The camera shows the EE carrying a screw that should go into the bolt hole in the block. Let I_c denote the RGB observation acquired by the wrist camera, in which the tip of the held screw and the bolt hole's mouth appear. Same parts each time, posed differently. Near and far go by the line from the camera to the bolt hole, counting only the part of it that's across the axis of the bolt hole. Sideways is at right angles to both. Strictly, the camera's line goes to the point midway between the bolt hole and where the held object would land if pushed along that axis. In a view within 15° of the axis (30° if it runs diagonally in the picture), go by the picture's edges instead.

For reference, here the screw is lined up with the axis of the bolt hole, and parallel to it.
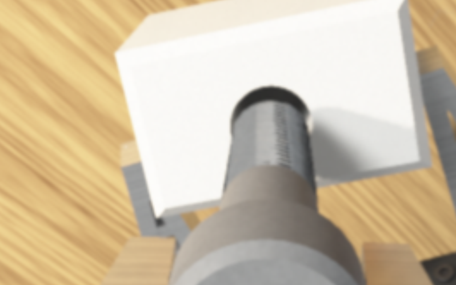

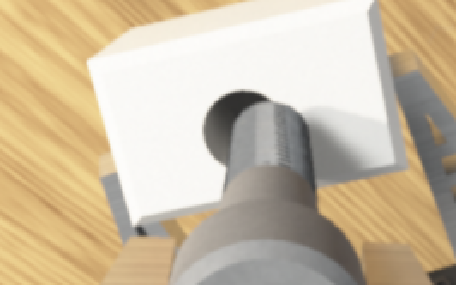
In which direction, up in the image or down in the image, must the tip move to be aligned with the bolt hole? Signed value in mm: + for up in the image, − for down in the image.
0
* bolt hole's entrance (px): (244, 131)

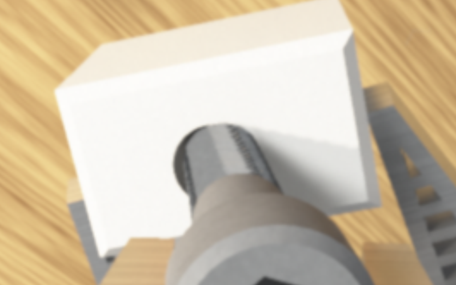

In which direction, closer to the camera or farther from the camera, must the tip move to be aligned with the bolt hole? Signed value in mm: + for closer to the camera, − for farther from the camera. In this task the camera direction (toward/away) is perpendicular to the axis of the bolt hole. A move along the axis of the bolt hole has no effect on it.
-1
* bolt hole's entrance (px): (215, 165)

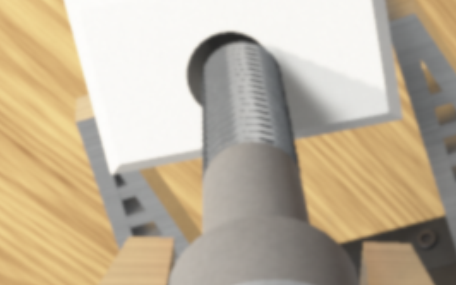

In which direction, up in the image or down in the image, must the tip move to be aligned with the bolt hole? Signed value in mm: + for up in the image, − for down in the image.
0
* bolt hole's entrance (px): (230, 75)

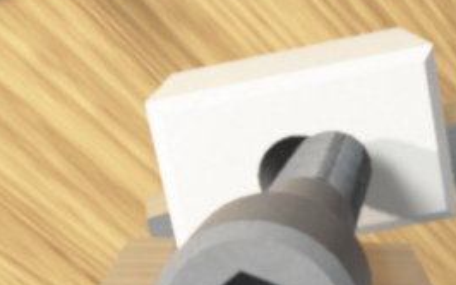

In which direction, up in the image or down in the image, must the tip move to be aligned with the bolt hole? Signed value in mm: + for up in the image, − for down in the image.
-3
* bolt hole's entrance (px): (298, 175)

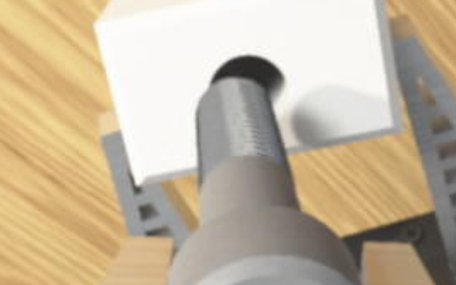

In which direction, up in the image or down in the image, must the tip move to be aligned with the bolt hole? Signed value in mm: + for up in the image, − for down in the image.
0
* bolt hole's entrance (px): (248, 94)

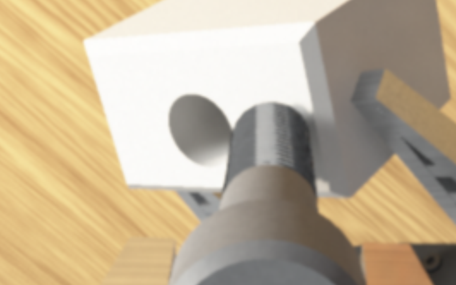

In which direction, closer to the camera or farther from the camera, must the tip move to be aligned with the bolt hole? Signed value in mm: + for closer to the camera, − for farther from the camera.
-14
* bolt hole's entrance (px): (200, 131)
